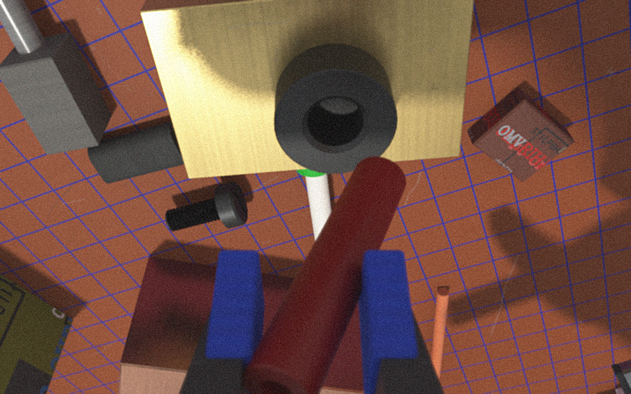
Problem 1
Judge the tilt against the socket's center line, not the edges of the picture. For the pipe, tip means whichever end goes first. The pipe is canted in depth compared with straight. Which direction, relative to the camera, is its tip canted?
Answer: Away from the camera
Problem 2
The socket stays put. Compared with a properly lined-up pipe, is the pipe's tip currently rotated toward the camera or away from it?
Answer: The tip is rotated 4.6° away from the camera.
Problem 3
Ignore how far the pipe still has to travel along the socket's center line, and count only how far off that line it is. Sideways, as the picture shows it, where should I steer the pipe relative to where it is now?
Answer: Further left
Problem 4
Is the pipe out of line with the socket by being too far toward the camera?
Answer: Yes
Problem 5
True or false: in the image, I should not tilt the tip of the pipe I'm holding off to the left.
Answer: False
